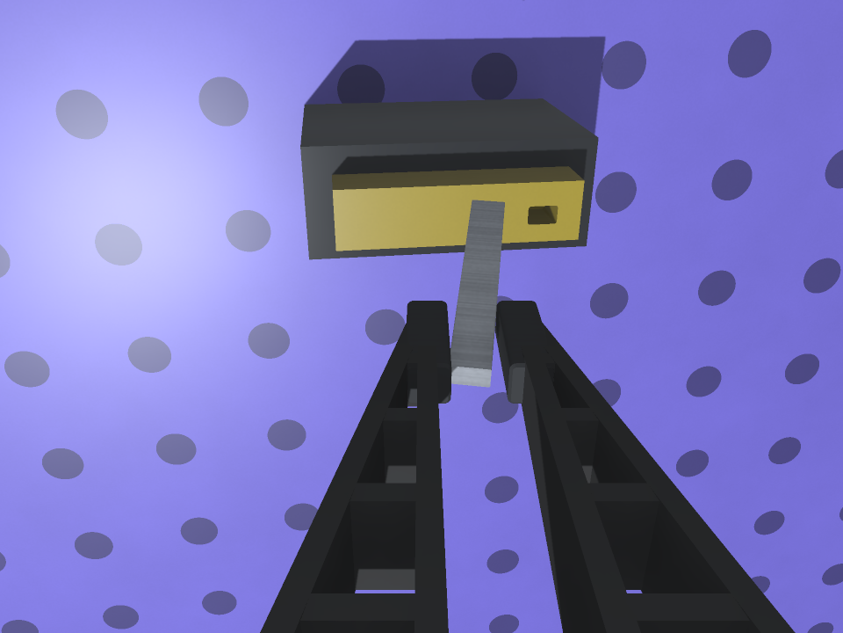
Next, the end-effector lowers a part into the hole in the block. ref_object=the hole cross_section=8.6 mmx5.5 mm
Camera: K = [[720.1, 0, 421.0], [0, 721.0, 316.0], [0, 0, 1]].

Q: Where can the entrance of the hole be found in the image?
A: (542, 215)
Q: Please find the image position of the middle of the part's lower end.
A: (487, 209)
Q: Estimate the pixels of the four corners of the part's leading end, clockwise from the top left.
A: (471, 199), (505, 202), (503, 218), (471, 216)
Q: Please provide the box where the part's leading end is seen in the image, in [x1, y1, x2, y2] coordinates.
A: [471, 199, 505, 218]
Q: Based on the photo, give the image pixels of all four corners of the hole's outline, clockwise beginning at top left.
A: (528, 206), (558, 205), (556, 223), (527, 224)
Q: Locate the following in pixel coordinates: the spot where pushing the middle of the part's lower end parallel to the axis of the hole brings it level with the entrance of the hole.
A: (461, 167)
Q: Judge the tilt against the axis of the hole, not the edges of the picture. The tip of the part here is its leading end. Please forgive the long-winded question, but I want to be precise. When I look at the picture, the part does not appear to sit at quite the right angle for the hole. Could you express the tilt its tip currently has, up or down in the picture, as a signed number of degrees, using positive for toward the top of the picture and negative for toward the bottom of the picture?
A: +14°
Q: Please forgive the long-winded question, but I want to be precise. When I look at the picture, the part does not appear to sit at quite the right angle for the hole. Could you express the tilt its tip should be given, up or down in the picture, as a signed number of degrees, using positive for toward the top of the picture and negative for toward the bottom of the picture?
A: -14°
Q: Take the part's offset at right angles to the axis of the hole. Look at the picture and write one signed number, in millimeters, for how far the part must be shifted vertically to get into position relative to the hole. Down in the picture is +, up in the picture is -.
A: +15 mm
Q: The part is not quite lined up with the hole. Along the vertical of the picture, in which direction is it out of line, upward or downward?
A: Upward
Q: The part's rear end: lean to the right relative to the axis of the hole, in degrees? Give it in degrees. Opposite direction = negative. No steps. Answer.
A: -14
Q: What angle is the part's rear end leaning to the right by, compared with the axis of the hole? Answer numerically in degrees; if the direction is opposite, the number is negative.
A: -14
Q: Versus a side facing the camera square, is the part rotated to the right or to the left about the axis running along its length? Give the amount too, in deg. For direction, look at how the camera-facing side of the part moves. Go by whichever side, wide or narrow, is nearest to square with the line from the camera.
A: left, 2 degrees
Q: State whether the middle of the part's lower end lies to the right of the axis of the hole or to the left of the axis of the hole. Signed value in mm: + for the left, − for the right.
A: 24
